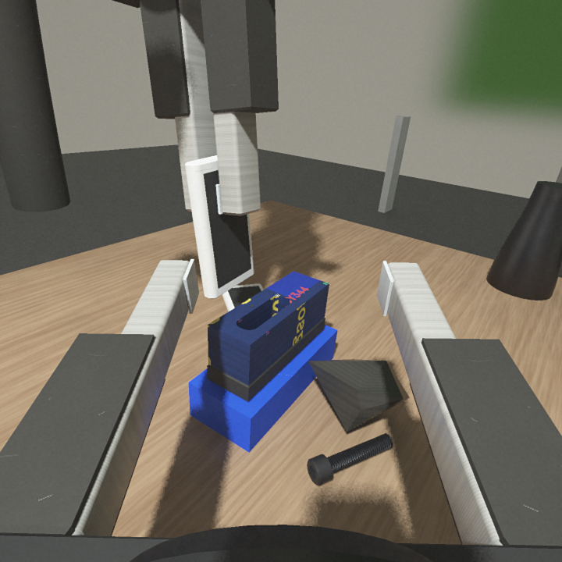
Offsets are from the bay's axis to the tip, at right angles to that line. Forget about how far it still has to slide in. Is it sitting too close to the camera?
No
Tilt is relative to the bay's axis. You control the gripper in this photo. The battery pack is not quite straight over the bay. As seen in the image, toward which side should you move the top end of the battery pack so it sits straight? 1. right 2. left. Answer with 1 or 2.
1
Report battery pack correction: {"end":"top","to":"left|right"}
{"end":"top","to":"right"}
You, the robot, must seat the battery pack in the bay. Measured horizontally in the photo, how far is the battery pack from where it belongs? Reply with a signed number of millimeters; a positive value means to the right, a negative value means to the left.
-19.7 mm
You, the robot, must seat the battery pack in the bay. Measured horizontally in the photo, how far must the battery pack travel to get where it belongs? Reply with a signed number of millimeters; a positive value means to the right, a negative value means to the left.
+19.7 mm
